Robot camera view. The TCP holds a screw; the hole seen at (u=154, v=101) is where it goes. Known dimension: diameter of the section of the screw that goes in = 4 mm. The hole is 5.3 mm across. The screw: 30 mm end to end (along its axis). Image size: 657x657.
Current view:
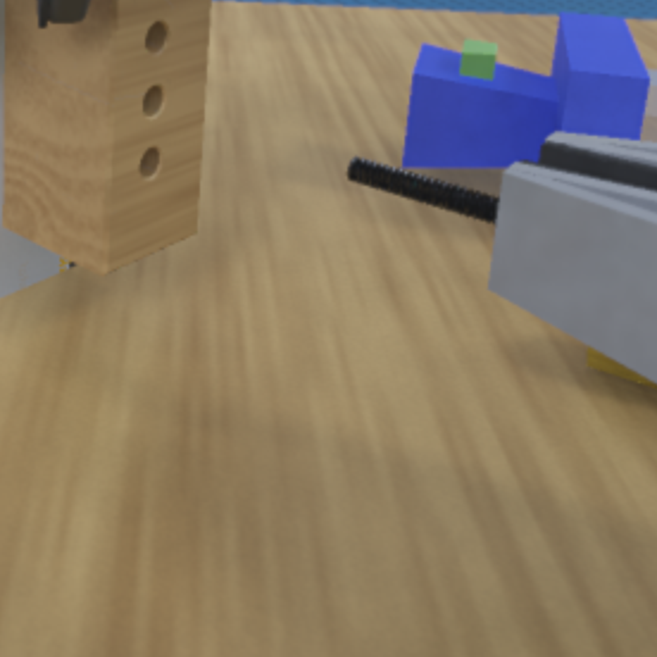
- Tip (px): (352, 168)
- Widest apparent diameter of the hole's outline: 32 px
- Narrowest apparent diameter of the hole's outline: 20 px
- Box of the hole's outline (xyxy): [143, 86, 164, 117]
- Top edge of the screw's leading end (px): (356, 155)
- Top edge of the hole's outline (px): (159, 86)
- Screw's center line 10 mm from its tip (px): (421, 188)
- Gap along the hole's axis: 33.2 mm
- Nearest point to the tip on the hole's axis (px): (335, 158)
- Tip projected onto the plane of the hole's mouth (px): (172, 111)
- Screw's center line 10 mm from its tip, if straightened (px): (419, 189)
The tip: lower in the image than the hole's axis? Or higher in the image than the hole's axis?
Lower
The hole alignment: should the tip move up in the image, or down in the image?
Up
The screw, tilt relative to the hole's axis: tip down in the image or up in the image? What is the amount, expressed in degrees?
1 degree down
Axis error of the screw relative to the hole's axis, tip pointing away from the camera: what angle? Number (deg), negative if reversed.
-3
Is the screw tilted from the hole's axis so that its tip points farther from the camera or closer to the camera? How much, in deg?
3 degrees closer
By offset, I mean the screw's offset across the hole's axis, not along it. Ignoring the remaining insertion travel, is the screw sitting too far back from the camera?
Yes.
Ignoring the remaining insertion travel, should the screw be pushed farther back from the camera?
No.
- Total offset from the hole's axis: 5.7 mm
